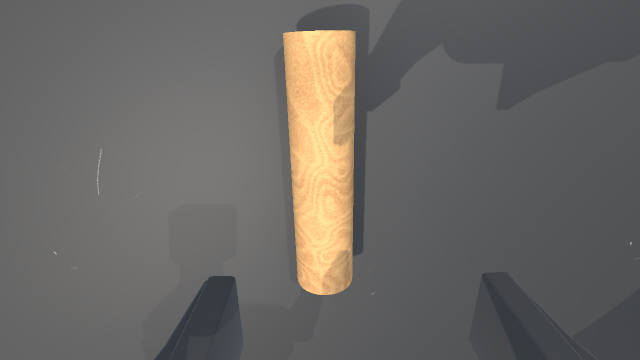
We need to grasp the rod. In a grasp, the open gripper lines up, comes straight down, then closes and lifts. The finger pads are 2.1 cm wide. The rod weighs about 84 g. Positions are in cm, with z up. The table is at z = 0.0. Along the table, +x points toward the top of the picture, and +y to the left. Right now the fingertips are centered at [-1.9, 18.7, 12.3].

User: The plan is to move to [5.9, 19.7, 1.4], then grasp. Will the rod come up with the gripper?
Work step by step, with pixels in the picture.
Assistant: Open fingertips: [253, 22] and [382, 21]
Their height above the table: 1.4 cm
Way in: clear.
The fingers overlap it by 2.1 cm from their tips.
Width at the pads: 3.4 cm
Once gripped, the pads press on it head-on.
Weight: about 84 g
Center of mass: [322, 171], 7.1 cm horizontally from the middle of where it's gripped
The pads can hold that.
Answer: Yes

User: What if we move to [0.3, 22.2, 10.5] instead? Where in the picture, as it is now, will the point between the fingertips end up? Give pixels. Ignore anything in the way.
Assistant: [237, 206]
